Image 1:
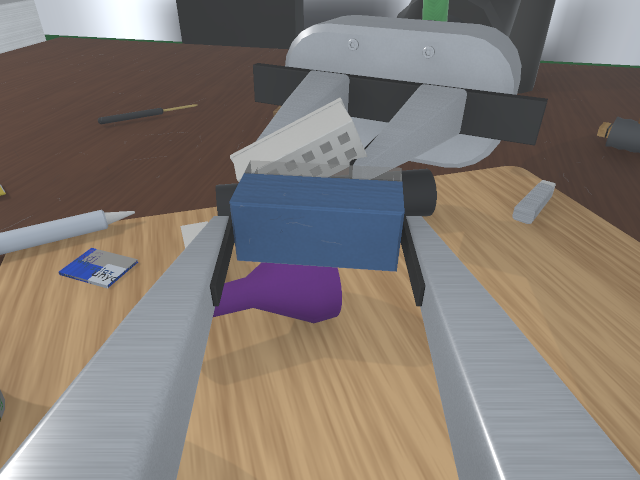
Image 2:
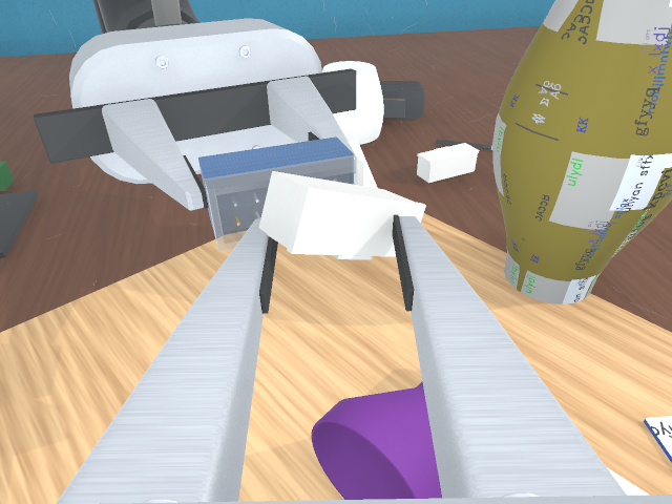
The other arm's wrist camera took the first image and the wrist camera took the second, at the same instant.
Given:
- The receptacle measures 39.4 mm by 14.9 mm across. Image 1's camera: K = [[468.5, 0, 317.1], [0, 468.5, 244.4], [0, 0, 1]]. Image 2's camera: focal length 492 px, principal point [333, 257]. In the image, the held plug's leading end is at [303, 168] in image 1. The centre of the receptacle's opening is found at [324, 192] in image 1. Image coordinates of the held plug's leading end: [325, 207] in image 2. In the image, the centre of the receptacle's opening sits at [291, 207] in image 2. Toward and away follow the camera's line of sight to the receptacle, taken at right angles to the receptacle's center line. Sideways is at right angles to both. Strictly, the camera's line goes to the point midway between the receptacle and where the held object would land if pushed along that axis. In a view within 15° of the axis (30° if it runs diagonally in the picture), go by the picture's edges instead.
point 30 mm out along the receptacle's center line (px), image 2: [324, 265]

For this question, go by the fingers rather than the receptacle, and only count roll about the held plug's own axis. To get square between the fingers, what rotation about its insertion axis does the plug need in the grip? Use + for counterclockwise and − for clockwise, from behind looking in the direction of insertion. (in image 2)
21°
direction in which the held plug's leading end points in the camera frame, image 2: [-0.62, -0.37, 0.69]
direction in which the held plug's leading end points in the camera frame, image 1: [0.23, 0.62, -0.75]

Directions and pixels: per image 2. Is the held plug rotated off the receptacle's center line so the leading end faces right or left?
left

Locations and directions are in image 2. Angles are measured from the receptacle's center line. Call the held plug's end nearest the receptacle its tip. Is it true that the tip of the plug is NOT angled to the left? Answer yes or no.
no
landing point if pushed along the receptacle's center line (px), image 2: [316, 193]
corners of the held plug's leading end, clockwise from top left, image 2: [271, 170], [383, 189], [369, 236], [257, 228]
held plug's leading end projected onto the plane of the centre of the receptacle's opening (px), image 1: [299, 182]
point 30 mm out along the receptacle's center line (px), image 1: [332, 149]
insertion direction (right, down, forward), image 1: [-0.11, 0.59, -0.80]
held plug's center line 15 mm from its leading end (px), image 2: [363, 225]

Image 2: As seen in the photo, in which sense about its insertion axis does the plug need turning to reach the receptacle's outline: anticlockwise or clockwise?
anticlockwise

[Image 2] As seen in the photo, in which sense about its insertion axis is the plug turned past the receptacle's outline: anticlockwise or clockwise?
clockwise
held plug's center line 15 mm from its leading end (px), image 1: [294, 146]
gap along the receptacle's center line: 8.8 mm

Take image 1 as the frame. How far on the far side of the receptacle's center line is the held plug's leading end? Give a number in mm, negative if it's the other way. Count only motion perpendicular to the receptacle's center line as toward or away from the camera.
-1.4

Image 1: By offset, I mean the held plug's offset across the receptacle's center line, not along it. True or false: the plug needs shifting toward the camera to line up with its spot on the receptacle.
False
